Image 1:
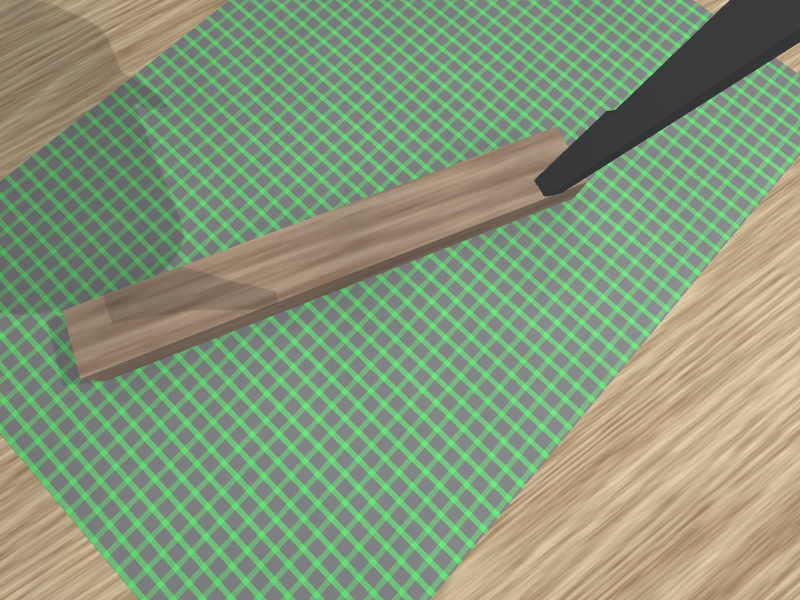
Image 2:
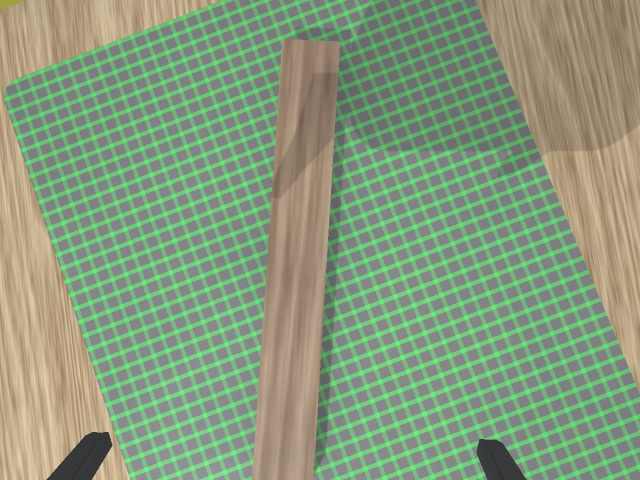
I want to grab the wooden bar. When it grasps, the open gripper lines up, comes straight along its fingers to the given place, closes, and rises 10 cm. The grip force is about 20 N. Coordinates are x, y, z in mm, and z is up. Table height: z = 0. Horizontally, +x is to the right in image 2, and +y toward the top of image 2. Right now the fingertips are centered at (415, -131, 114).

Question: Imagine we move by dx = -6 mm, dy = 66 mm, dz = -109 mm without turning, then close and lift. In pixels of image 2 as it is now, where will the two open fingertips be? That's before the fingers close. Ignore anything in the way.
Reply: (212, 231) and (389, 232)

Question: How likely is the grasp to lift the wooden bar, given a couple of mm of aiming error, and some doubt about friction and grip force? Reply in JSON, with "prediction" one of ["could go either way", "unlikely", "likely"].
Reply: {"prediction": "likely"}
